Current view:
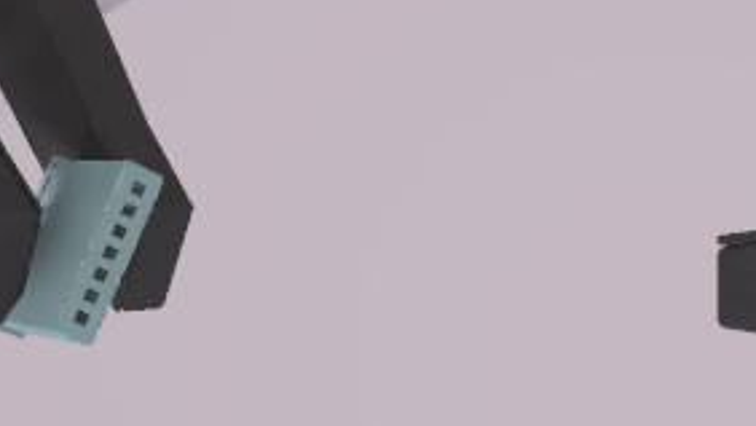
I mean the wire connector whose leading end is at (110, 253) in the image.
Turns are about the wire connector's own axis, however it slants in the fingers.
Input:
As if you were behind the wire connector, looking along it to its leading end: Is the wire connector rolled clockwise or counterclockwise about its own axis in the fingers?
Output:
counterclockwise
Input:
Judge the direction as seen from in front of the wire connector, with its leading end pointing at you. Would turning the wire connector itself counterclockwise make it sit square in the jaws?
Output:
yes
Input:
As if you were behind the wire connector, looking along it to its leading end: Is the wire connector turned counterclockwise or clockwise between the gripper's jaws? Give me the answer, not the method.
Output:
counterclockwise
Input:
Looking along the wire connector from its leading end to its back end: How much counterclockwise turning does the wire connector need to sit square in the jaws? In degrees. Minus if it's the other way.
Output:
28
